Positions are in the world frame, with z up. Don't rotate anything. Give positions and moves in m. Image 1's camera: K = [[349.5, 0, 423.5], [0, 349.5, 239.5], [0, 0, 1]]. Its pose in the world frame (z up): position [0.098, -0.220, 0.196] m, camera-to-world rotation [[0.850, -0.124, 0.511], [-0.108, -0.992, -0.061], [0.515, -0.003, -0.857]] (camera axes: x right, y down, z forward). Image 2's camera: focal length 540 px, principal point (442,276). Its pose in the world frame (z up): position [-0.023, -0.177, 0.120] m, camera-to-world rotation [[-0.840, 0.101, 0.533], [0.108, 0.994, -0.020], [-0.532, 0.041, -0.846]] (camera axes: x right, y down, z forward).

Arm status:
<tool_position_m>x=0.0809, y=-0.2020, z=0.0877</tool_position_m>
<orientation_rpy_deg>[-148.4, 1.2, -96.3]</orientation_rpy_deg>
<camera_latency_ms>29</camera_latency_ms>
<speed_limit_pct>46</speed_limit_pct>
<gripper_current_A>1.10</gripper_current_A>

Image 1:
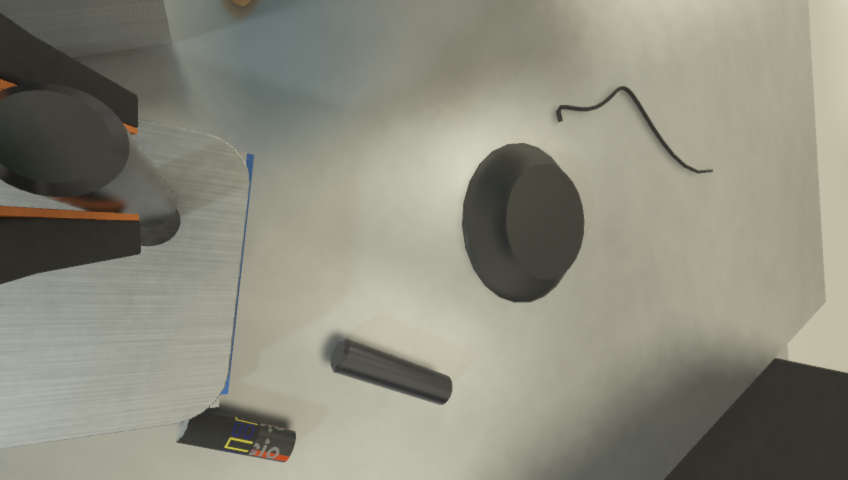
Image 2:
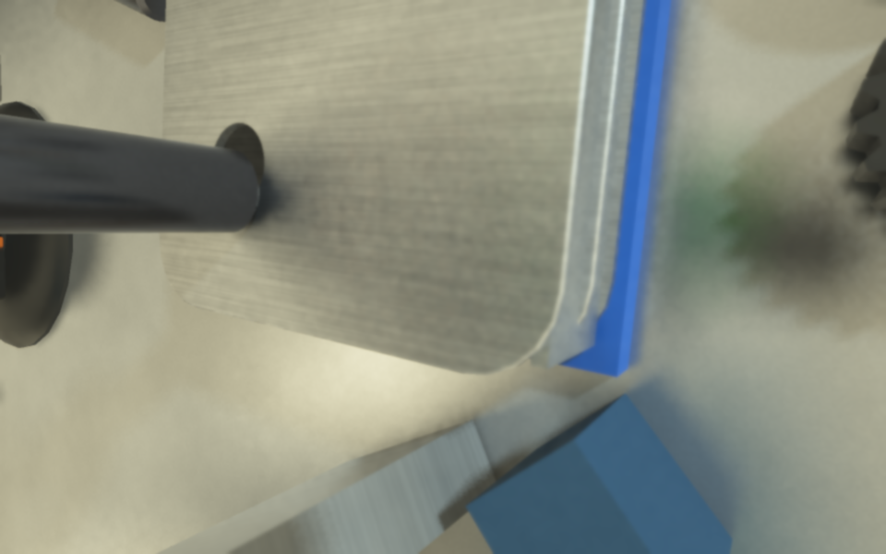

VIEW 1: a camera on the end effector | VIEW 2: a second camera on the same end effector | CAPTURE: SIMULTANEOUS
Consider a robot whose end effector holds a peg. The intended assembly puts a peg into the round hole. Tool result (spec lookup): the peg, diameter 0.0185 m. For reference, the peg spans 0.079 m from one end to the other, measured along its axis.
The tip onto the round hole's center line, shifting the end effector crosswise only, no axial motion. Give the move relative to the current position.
x=-0.0002, y=-0.0062, z=0.0000
